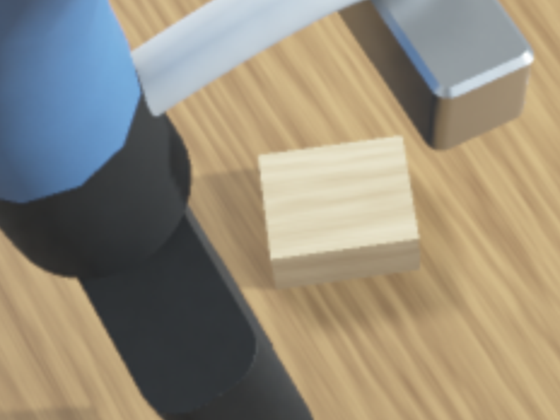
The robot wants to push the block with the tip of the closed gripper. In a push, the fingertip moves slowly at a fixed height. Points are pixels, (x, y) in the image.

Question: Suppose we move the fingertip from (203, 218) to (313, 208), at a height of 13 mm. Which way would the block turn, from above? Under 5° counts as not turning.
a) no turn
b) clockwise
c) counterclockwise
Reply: a

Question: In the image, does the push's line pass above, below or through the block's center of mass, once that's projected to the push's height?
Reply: Through it

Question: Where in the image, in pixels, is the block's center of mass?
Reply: (339, 212)

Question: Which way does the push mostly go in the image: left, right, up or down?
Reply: right
